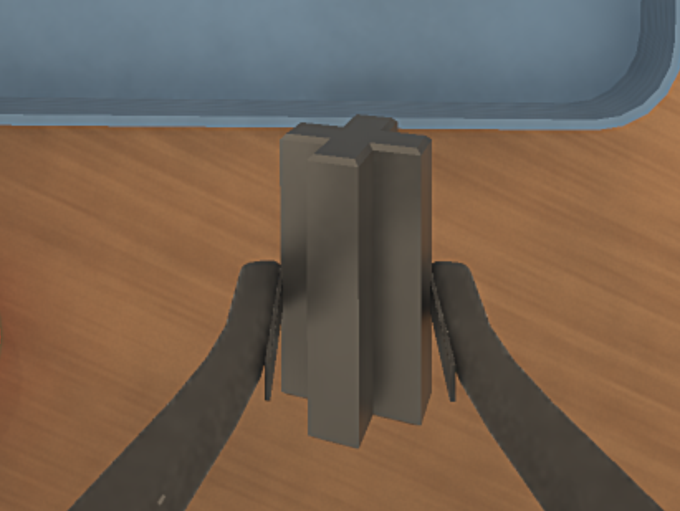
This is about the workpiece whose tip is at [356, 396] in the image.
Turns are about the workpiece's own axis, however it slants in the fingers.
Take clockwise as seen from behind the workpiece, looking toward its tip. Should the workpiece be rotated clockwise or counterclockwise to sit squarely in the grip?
Counterclockwise
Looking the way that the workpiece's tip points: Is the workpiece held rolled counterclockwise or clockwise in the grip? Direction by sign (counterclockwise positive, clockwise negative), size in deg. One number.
-19
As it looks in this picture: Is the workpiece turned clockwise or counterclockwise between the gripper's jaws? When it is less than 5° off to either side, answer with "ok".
Clockwise
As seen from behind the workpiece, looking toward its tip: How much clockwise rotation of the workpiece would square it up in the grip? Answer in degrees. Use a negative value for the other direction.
-19
